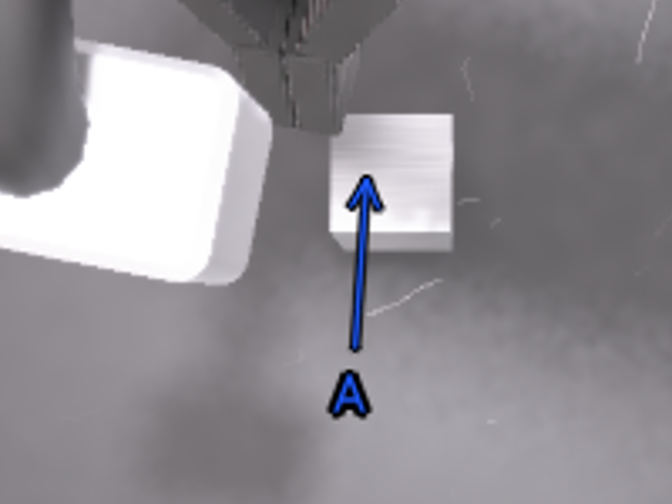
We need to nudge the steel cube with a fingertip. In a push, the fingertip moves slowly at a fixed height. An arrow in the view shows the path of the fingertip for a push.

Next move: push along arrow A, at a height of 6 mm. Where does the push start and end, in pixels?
From (355, 347) to (366, 180)

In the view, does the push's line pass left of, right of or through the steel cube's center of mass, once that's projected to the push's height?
Left of it

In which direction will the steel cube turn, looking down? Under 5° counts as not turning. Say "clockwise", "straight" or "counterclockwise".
clockwise
